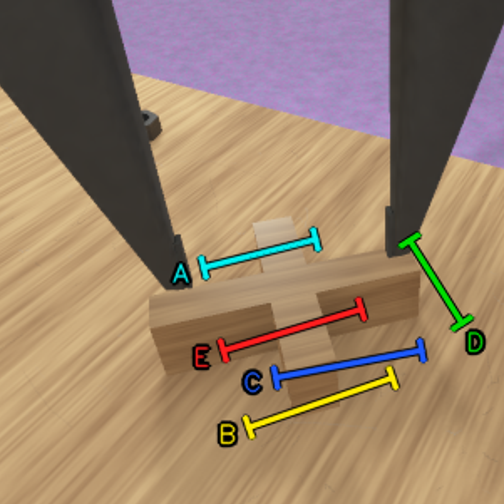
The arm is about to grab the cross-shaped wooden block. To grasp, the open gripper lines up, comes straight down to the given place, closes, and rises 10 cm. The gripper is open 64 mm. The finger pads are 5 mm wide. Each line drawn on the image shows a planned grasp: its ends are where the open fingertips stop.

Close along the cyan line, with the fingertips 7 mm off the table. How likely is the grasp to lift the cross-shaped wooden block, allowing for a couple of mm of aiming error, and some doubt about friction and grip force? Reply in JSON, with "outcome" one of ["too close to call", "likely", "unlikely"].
{"outcome": "unlikely"}
